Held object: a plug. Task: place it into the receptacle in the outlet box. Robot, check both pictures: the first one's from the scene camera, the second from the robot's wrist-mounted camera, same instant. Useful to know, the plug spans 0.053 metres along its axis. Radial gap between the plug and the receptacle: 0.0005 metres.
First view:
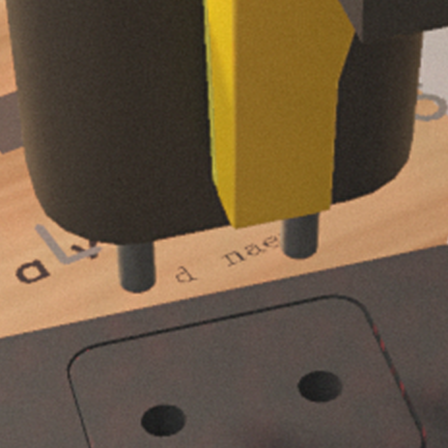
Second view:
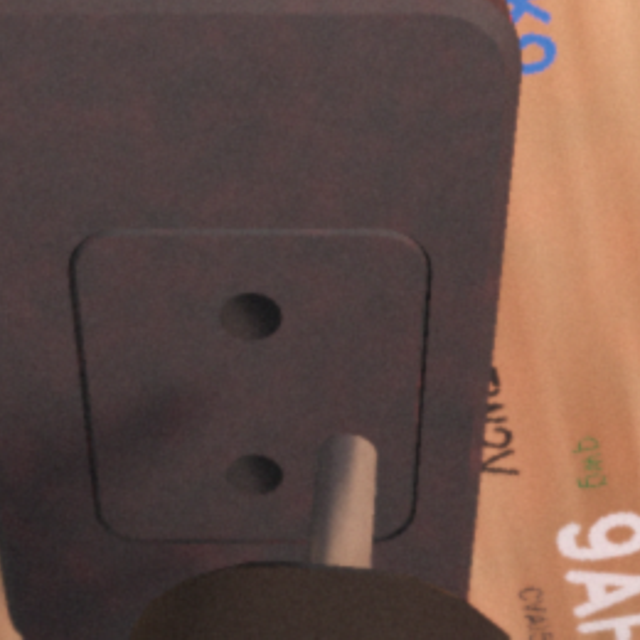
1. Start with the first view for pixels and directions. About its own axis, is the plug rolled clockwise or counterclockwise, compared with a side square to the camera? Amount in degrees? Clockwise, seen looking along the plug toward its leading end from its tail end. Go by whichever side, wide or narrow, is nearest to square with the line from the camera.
counterclockwise, 14°

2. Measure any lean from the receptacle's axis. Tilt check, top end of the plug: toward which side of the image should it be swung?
Left

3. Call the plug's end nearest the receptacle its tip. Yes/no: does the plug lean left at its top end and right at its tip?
no

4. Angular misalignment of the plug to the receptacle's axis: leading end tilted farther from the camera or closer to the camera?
farther

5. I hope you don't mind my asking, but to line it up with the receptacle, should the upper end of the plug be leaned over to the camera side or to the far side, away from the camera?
Far side

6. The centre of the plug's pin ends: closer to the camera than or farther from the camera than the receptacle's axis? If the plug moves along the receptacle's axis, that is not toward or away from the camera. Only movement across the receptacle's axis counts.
farther

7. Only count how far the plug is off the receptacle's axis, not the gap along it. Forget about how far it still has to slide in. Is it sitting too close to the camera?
No

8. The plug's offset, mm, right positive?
-2.0 mm
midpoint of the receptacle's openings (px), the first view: (242, 403)
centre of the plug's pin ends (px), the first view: (218, 265)
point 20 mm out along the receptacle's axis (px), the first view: (236, 274)
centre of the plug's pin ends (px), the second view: (345, 537)
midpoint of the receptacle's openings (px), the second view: (252, 399)
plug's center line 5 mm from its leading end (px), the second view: (340, 592)
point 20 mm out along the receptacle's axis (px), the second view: (244, 595)
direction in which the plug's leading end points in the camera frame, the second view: [0.11, -0.49, 0.87]
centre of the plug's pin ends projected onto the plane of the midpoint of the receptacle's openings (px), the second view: (339, 397)
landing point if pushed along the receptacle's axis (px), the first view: (223, 360)
